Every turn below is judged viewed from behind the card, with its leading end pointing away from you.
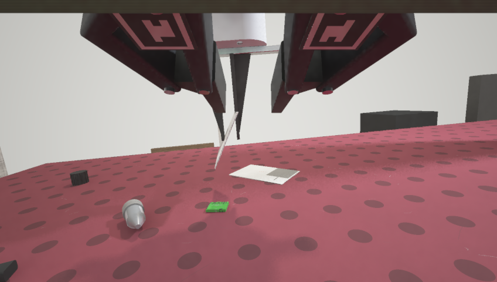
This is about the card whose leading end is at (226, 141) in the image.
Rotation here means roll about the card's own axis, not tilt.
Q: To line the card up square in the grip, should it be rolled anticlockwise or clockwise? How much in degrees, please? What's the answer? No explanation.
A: clockwise, 27 degrees

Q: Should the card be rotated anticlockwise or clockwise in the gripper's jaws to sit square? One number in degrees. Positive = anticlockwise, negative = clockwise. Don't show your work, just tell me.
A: -27
